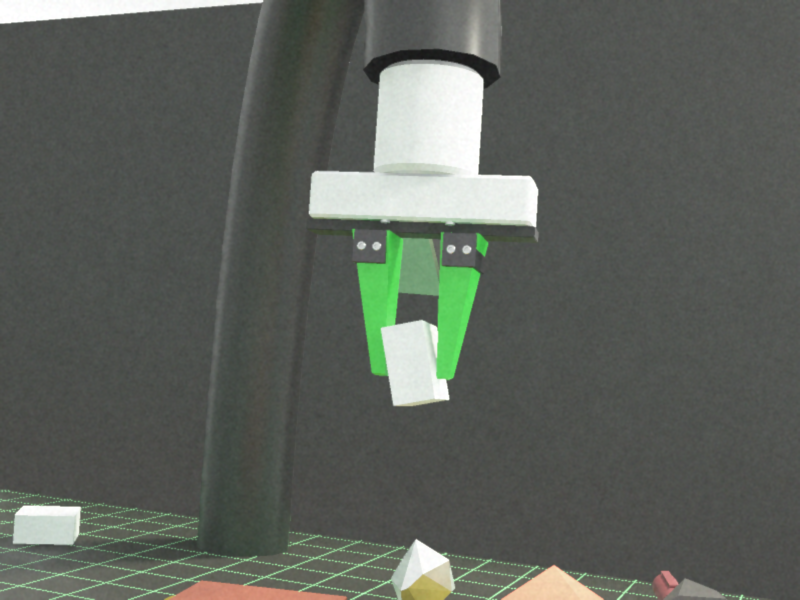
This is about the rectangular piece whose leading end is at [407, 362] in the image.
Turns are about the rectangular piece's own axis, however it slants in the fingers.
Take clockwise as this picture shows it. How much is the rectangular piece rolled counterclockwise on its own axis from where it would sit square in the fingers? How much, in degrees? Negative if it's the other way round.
14
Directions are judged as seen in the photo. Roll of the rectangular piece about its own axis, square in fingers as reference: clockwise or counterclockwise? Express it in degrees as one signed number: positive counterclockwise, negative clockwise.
14
